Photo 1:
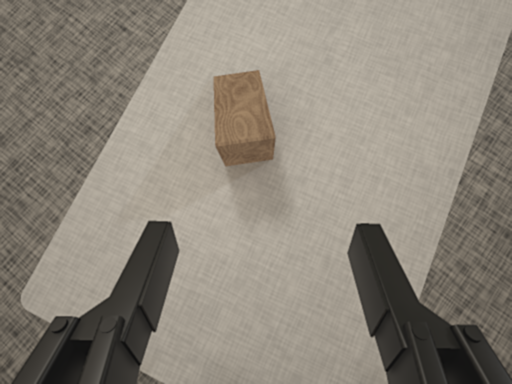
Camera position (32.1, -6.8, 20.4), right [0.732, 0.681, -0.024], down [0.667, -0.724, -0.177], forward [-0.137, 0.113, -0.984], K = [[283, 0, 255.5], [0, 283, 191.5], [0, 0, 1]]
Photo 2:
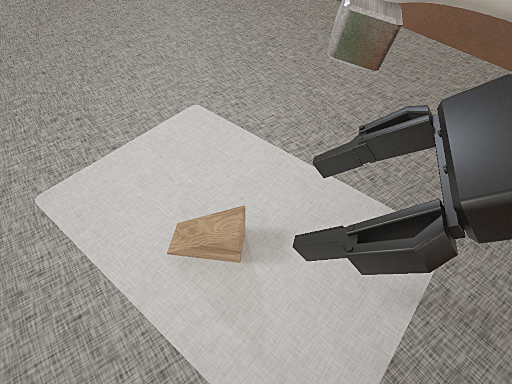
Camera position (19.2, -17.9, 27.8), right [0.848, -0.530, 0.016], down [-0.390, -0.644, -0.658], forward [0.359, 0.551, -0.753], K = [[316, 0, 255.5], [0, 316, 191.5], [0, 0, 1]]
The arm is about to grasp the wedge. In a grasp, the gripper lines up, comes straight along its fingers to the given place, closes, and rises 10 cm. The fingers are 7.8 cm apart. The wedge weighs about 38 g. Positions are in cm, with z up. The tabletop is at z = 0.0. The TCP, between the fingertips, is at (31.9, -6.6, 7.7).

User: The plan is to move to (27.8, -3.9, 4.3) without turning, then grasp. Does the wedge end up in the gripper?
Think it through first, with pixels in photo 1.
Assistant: Open fingertips: (176, 156) and (307, 157)
Their height above the table: 4.3 cm
Way in: clear.
Between the pads: nothing. They close 0.4 cm short of it.
Answer: No

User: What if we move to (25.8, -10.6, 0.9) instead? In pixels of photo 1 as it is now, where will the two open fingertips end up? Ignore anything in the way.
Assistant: (102, 221) and (214, 222)

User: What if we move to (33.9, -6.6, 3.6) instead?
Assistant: (220, 261) and (355, 263)

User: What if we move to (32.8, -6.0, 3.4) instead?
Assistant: (214, 241) and (346, 242)

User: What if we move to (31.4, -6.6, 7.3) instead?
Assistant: (169, 227) and (338, 230)

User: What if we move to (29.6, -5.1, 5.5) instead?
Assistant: (177, 187) and (322, 188)

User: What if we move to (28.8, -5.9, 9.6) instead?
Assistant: (119, 170) and (315, 171)
